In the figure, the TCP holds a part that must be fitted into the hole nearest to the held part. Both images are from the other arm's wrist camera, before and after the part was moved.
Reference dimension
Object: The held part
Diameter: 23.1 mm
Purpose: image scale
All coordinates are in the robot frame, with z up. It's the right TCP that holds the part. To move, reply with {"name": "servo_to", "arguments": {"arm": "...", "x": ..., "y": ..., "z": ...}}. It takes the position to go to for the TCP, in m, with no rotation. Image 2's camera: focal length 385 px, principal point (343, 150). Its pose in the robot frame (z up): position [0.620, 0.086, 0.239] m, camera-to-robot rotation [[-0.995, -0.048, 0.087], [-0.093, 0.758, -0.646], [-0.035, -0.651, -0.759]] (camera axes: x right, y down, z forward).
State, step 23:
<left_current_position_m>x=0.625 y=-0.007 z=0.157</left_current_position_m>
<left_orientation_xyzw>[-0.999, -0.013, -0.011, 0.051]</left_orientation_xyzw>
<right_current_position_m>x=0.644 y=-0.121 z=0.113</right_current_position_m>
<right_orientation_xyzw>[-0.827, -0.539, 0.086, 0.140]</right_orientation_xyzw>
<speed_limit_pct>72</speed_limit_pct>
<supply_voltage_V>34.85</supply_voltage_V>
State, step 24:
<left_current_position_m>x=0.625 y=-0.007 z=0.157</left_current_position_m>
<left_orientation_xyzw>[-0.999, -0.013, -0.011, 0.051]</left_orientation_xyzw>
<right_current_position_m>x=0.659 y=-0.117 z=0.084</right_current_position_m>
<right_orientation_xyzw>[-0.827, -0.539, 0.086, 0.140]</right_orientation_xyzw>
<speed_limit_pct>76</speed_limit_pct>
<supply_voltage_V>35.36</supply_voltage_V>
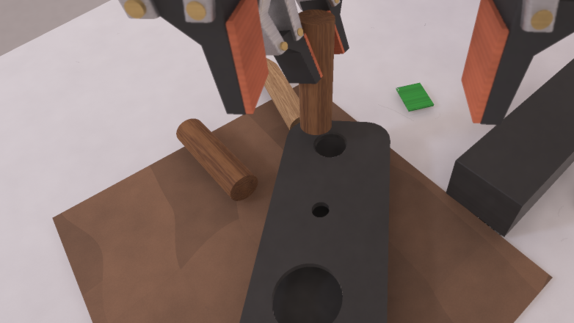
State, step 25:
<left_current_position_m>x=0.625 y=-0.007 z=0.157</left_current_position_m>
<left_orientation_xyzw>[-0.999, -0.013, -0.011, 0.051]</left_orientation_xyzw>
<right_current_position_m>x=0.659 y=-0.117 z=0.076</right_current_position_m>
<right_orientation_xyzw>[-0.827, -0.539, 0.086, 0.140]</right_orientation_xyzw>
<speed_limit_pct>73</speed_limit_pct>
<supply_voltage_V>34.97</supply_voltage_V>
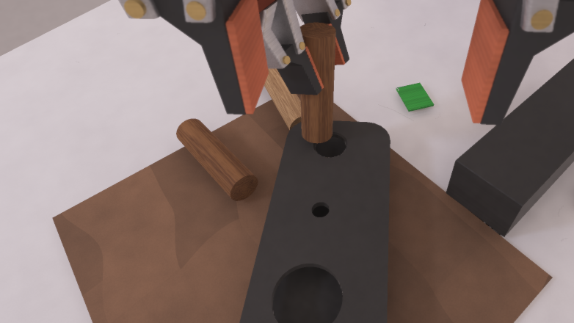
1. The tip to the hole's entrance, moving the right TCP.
{"name": "servo_to", "arguments": {"arm": "right", "x": 0.648, "y": -0.110, "z": 0.072}}
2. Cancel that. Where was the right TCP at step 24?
x=0.659 y=-0.117 z=0.084
